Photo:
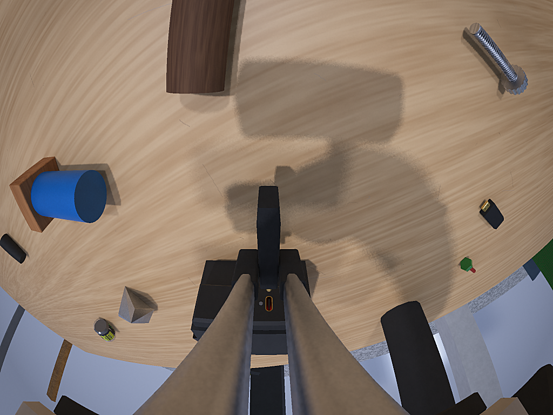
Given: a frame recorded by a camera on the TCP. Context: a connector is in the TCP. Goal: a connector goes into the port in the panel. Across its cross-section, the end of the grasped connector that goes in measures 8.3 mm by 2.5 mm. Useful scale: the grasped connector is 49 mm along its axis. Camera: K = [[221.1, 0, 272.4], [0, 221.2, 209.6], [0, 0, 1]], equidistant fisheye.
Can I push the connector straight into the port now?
Yes. It's lined up and straight, so guide it straight in.

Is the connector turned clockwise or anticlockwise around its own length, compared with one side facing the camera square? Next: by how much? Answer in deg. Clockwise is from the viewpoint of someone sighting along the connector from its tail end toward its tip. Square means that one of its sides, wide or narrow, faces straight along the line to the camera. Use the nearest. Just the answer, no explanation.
0°

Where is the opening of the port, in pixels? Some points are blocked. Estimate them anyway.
(269, 303)

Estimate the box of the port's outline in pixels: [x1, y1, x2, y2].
[266, 296, 271, 310]

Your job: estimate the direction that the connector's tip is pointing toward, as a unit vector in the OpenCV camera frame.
[-0.01, 0.80, 0.60]

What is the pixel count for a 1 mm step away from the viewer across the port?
1.6

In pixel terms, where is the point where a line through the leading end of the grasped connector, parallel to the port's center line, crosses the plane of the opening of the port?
(269, 303)
